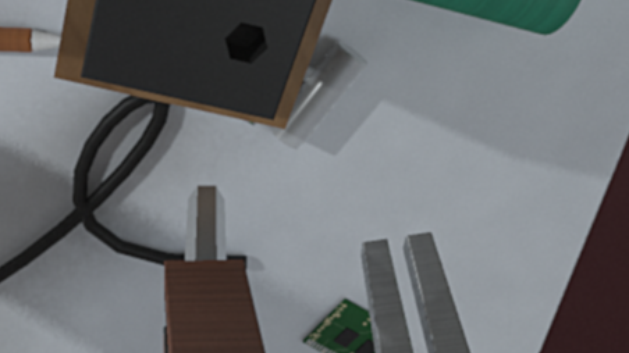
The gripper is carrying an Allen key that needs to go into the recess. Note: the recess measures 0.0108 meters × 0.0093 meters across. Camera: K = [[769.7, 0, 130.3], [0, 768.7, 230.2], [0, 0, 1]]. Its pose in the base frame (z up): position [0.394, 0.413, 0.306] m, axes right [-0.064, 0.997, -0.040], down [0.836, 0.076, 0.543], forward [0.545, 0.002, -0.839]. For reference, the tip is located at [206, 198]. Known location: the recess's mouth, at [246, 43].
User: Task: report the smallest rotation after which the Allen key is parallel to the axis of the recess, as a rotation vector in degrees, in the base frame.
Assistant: [-3, 1, 0]
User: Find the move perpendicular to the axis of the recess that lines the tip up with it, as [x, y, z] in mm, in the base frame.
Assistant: [-43.5, 4.5, 0.0]
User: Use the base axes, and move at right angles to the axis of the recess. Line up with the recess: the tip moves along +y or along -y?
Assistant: +y
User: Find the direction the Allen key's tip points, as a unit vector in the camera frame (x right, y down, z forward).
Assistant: [0.09, -0.52, 0.85]
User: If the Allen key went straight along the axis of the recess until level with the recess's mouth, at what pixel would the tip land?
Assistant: [206, 197]
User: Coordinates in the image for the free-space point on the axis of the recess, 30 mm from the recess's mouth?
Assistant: [258, 92]
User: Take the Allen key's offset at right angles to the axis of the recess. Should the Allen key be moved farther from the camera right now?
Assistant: No
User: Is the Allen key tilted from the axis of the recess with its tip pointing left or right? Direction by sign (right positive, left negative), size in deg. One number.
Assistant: 3
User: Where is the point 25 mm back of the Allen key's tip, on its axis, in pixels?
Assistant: [205, 248]
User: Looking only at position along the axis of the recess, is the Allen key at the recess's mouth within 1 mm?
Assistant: Yes
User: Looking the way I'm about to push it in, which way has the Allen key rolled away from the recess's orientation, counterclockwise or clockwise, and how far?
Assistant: Counterclockwise, 14°.
